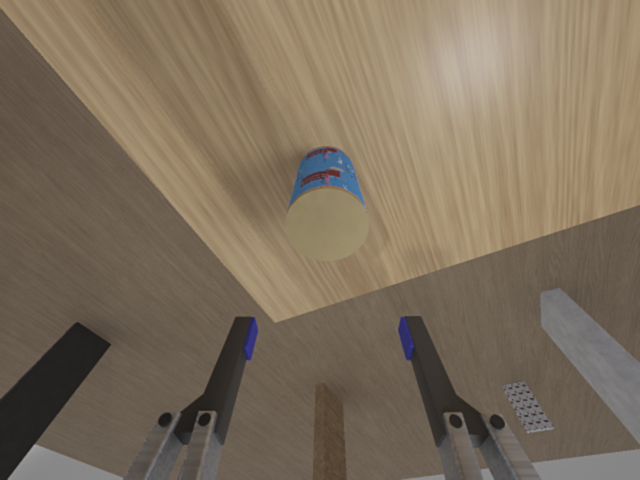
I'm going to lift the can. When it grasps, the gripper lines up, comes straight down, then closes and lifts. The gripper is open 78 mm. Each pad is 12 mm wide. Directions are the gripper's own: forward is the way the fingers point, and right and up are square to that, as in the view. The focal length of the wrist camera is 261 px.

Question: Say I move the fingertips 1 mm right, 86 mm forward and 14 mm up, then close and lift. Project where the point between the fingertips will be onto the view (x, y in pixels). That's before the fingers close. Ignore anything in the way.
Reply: [327, 223]

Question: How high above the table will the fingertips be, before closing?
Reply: 117 mm

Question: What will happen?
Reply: It's held firmly, and lifts cleanly.

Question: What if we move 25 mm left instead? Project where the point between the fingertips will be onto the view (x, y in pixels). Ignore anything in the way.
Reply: [282, 323]

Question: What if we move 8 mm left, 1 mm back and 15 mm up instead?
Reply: [311, 305]

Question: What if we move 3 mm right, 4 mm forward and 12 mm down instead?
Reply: [333, 331]

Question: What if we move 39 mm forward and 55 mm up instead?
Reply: [326, 201]
